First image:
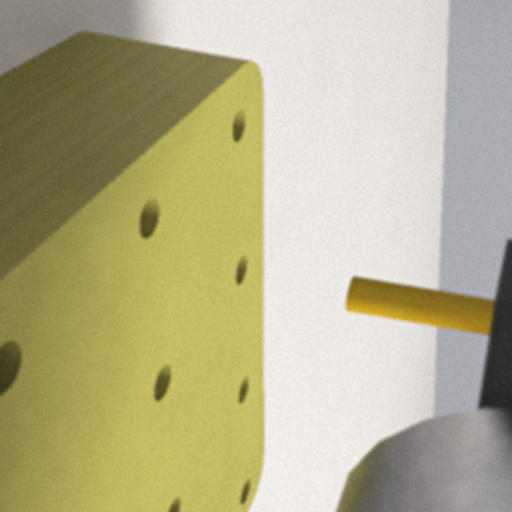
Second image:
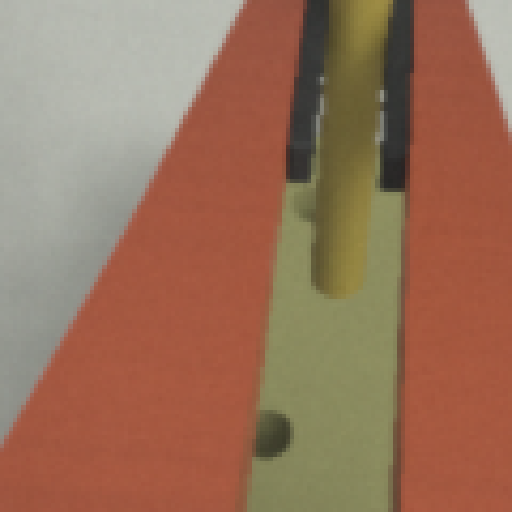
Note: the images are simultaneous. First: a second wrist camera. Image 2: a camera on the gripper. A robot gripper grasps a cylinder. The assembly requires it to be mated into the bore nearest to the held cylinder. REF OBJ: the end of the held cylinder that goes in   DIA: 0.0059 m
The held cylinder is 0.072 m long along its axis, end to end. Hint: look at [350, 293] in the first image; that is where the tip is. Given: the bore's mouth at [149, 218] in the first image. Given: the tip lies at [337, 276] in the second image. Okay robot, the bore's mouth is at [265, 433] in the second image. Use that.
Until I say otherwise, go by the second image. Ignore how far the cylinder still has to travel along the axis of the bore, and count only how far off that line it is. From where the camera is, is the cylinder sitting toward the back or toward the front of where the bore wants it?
front
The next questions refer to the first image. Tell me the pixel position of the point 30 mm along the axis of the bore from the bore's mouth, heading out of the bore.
[339, 250]
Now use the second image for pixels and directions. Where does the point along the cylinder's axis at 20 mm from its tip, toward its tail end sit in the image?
[347, 147]
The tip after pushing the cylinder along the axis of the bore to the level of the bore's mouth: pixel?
[323, 449]
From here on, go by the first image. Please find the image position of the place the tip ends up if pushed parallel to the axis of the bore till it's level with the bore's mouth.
[150, 259]
